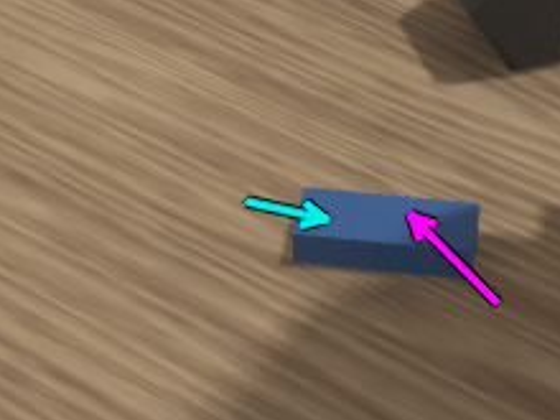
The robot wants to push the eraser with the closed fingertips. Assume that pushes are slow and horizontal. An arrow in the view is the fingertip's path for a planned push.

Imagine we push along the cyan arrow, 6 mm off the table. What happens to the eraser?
It slides along with almost no turn.
